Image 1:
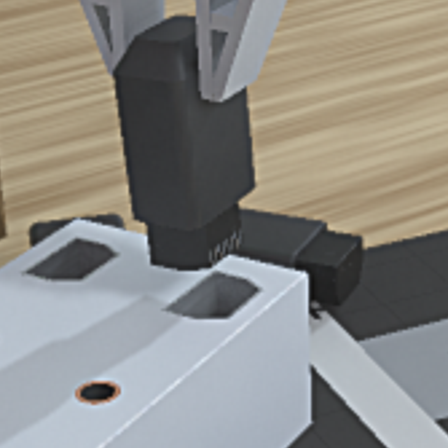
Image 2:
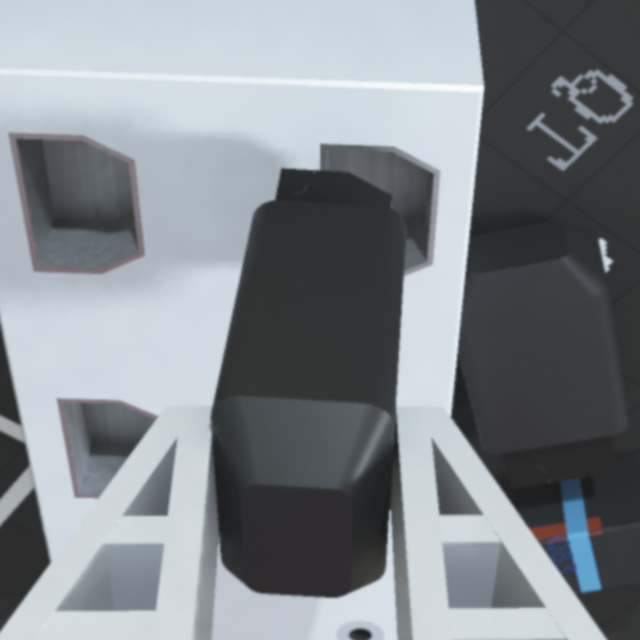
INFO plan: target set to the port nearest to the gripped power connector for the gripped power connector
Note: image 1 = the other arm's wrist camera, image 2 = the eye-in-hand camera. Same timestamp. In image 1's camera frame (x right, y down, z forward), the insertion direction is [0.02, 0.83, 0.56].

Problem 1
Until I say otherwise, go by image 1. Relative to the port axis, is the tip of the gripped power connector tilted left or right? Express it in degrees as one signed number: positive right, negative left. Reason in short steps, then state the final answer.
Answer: Tip at [201, 252]
30 mm back along its center line: [186, 121]
If it were straight, that would be at [191, 121]
The difference has a component of 5.9 px left
At about 4.83 px/mm, that's 5.9 / 4.83 = 1.2 mm
Its tail end leans asin(1.2 / 30) = 2° that way, so its tip points right
Answer: 2
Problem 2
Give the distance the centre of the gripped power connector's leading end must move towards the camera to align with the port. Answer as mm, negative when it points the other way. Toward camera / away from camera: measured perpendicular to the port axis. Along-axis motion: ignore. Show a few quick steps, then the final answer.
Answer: Image 1: tip at [201, 252], port at [217, 297]
Image 2: tip at [336, 237], port at [378, 217]
Let g be the gap along the axis, d the offset away from image 1's camera, and s the offset to the right in image 1
s ≈ -2.8 mm
In image 1 it looks 9.9 mm out along the axis: 0.88 g + 0.47 d = 9.9
In image 2 it looks 2.5 mm out along the axis: 0.57 g - 0.69 d - 0.44 s = 2.5
Solving: g = 8.5 mm, d = 5.2 mm
Answer: 5.2
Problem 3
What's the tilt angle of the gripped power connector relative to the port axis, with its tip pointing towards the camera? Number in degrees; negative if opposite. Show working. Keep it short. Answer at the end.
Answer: Tip at [201, 252]
30 mm back along its center line: [186, 121]
If it were straight, that would be at [191, 121]
The difference has a component of 1.3 px away from the camera
At about 1.81 px/mm, that's 1.3 / 1.81 = 0.7 mm
Its tail end leans asin(0.7 / 30) = 1° that way, so its tip points towards the camera
Answer: 1
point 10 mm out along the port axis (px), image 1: [214, 255]
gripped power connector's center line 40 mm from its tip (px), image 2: [306, 471]
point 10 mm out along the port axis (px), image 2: [377, 263]
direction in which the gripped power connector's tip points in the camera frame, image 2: [0.04, -0.68, 0.73]
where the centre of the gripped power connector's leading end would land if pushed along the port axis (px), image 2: [338, 198]
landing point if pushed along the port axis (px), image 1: [203, 286]
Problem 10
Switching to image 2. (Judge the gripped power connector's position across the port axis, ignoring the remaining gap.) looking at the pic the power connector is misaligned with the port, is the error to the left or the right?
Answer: to the left
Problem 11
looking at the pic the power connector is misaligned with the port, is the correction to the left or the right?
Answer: to the right
